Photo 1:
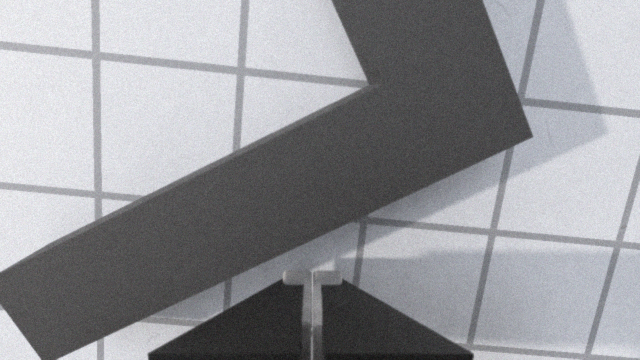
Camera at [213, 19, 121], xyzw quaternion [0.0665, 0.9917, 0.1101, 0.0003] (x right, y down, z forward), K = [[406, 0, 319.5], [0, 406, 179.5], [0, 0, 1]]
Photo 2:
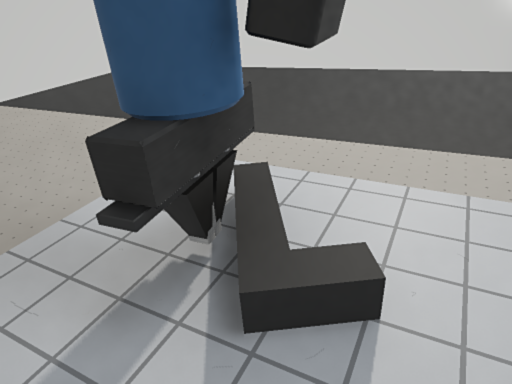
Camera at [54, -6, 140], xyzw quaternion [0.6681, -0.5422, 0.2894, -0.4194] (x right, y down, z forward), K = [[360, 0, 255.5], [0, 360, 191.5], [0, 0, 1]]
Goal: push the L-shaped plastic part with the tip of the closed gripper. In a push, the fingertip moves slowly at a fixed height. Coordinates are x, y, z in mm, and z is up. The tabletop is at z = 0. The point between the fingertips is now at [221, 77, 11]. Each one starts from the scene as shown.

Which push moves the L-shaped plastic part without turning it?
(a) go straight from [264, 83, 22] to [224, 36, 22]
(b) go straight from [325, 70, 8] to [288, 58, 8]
(b)
